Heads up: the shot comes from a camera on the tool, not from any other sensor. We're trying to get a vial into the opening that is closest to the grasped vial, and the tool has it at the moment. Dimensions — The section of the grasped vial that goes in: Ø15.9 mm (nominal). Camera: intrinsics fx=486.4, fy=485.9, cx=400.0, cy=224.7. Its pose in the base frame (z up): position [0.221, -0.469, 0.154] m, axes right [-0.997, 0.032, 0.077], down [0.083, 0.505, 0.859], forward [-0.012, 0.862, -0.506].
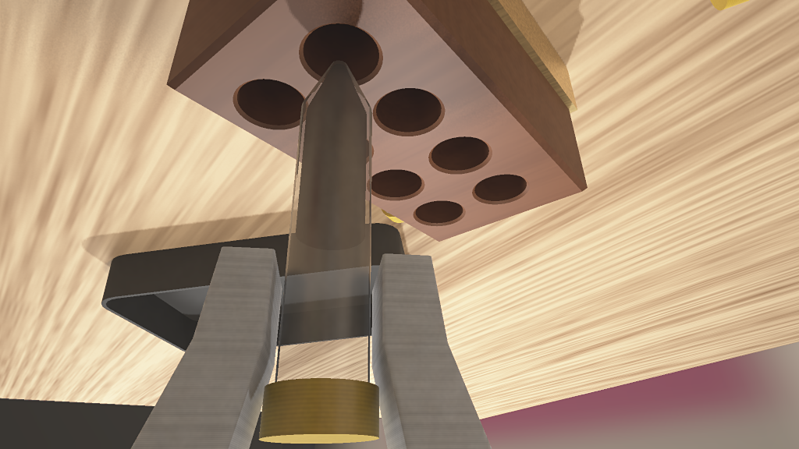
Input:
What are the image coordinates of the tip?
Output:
[339, 66]
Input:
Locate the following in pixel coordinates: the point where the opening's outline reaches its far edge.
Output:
[339, 84]
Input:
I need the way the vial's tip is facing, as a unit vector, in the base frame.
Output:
[-0.06, -0.04, -1.00]
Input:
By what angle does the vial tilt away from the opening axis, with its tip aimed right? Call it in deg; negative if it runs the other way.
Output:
0
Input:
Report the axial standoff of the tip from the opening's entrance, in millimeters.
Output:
2 mm
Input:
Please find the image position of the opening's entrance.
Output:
[341, 57]
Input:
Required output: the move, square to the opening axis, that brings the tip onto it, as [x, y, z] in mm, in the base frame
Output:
[-0.5, -1.0, 0.1]
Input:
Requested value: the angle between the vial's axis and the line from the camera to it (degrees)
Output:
44 degrees
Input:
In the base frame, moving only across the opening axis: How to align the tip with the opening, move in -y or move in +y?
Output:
-y
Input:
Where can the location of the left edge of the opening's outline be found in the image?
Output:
[302, 53]
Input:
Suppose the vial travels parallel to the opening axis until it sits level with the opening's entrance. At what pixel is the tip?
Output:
[339, 60]
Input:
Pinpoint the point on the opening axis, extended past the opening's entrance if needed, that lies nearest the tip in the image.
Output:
[341, 63]
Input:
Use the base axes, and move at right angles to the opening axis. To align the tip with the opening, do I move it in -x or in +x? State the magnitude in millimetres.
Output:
-x, 1 mm
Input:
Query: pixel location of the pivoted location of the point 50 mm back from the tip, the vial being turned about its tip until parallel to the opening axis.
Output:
[329, 257]
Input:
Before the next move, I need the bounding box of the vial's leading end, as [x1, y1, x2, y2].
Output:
[331, 60, 347, 72]
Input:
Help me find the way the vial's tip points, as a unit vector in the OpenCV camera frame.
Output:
[-0.02, -0.88, 0.47]
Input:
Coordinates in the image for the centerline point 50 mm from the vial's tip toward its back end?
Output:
[329, 257]
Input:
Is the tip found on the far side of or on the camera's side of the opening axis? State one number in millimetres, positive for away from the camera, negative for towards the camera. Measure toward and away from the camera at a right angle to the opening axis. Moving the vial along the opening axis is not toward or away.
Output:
1
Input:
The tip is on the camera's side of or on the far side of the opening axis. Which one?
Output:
far side
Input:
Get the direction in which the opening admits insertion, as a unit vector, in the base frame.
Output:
[-0.06, -0.04, -1.00]
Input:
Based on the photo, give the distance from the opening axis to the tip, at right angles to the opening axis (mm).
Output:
1 mm
